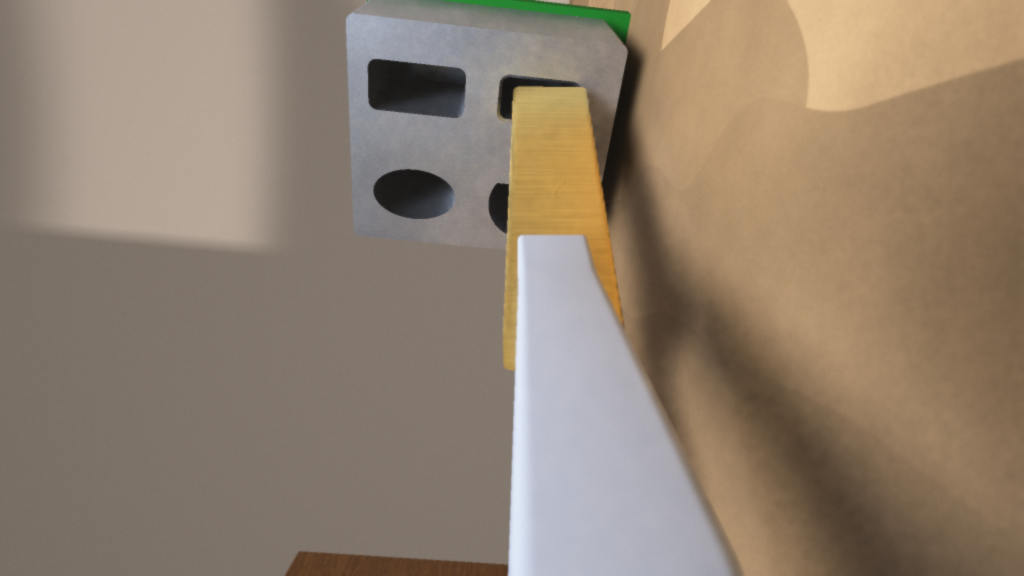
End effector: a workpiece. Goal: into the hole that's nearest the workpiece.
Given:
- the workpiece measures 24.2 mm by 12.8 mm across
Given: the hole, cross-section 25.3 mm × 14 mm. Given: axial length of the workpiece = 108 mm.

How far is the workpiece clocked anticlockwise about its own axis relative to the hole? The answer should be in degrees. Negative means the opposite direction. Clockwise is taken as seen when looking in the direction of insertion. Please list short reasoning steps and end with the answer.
Across its leading end, its midline runs from (513, 104) to (585, 105)
Matched to the hole, that would run from (513, 101) to (585, 109)
So it's rolled about 6° anticlockwise
=> 6

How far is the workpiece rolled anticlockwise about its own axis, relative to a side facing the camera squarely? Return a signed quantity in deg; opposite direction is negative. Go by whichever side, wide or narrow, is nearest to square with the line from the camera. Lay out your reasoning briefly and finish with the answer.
Across its leading end, its midline runs from (513, 104) to (585, 105)
Square to the camera, that would run from (513, 108) to (585, 102)
So it's rolled about 5° clockwise
=> -5

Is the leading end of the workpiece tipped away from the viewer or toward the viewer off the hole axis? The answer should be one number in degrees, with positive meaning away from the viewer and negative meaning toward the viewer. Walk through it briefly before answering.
If it were straight, the workpiece would be seen about 16° from end-on
It's seen about 26° from end-on
Its back end leans 26 - 16 = 10° away from the viewer, so its leading end points toward the viewer
=> -10

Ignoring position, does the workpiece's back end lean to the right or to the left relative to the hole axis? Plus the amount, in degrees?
left, 3°

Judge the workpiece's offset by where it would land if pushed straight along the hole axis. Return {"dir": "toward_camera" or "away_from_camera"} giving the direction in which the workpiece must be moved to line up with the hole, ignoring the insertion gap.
{"dir": "toward_camera"}

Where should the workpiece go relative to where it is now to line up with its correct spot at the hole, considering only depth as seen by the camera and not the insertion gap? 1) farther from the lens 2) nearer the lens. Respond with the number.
2
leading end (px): (549, 105)
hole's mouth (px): (538, 102)
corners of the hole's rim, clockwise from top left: (503, 76), (579, 85), (572, 126), (499, 119)
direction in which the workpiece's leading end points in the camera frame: [0.02, -0.68, 0.73]
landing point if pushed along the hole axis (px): (549, 103)
